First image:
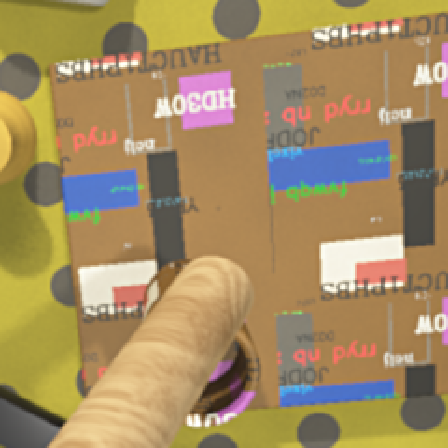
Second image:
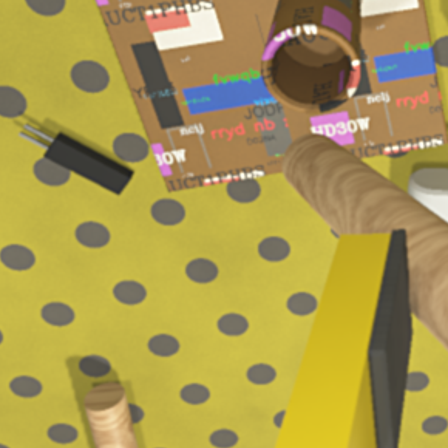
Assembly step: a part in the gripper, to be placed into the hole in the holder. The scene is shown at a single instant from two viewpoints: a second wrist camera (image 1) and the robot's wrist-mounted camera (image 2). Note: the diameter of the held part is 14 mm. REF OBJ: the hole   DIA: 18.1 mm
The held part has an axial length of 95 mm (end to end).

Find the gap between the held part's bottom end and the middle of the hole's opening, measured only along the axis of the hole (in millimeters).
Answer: 10.5
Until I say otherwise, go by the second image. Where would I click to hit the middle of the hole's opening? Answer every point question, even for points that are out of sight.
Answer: [310, 71]
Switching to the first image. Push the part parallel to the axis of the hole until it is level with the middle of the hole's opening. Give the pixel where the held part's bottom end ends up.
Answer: [211, 280]
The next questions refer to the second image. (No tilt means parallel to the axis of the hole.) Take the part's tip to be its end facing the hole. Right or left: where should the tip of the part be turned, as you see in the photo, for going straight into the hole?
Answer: right
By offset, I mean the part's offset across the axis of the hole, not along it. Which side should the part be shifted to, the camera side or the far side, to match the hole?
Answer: The camera side, 17.9 mm.
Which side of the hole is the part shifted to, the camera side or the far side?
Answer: The far side, 17.9 mm.
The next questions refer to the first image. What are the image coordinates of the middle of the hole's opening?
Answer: [201, 372]
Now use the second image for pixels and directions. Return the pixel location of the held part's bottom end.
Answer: [312, 162]
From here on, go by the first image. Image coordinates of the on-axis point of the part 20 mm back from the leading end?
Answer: [178, 346]
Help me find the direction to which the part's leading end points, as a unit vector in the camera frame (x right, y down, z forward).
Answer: [0.44, -0.51, 0.74]
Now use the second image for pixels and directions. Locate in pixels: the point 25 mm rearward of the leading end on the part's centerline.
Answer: [345, 191]
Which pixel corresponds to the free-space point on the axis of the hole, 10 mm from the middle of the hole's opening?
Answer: [307, 90]
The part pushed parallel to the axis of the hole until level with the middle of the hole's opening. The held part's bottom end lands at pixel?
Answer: [315, 140]
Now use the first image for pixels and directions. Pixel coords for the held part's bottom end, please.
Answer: [214, 292]
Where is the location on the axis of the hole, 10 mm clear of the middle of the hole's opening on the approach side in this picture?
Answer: [204, 388]
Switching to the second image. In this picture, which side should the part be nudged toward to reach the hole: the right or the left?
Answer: It should be nudged toward the left.
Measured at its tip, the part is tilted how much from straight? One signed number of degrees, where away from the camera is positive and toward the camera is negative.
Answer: +20°
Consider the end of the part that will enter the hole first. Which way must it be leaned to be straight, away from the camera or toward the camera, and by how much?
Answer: Toward the camera, 20°
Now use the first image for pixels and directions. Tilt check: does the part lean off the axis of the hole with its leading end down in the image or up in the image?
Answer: up
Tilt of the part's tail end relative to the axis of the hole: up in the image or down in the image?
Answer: down
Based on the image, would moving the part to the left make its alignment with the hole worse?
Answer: No
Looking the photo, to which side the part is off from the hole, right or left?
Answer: Right
